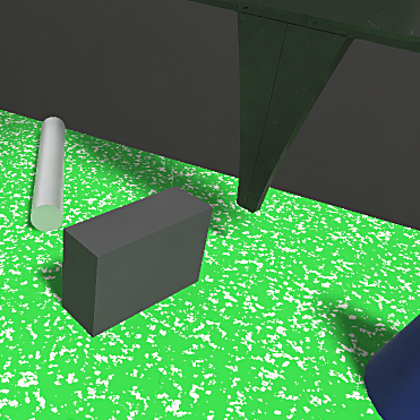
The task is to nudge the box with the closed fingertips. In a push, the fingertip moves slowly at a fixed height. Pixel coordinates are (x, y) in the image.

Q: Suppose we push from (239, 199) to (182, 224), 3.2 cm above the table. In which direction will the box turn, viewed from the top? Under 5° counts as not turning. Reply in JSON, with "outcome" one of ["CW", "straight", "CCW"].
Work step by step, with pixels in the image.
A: In the image, it goes mostly left.
The center of mass is at (136, 257). Projected to the push's height, it's at (138, 243).
The push's line passes through the center of mass.
Pushing left, through the center of mass, slides it with almost no turn.
Answer: {"outcome": "straight"}
